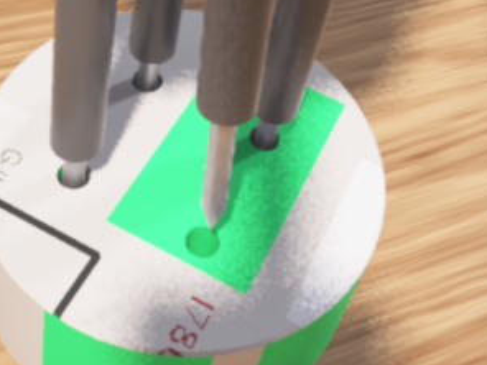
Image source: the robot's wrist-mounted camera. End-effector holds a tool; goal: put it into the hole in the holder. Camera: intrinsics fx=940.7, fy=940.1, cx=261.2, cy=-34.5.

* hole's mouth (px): (202,241)
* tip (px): (210,226)
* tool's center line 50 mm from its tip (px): (235,33)
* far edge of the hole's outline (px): (206,226)
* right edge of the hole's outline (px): (219,246)
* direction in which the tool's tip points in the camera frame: [-0.11, 0.78, 0.62]
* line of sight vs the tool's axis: 36°
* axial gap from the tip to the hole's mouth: 10.6 mm
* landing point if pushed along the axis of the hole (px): (203,256)

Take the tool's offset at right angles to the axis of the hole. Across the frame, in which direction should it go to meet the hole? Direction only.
left

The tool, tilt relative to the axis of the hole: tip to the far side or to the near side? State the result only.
near side

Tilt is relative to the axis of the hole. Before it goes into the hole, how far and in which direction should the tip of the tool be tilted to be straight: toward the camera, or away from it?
3° away from the camera

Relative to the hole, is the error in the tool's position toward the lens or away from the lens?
Toward the lens

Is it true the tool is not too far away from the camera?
Yes
